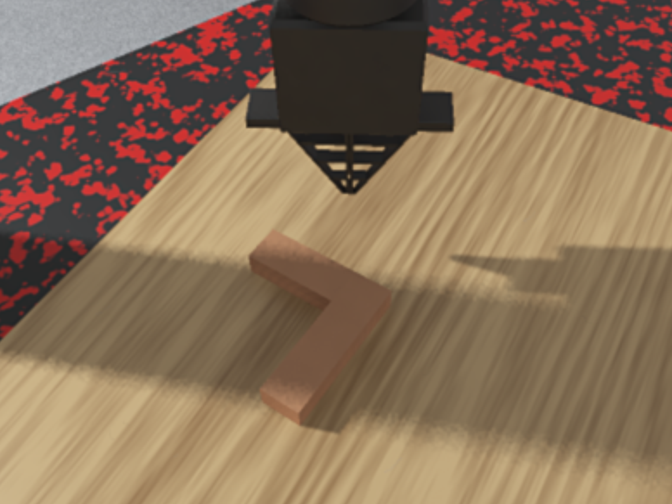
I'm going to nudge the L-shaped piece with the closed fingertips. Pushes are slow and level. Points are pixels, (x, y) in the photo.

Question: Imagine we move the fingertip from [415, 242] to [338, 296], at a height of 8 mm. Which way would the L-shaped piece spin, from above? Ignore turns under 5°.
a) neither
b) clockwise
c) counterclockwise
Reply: a
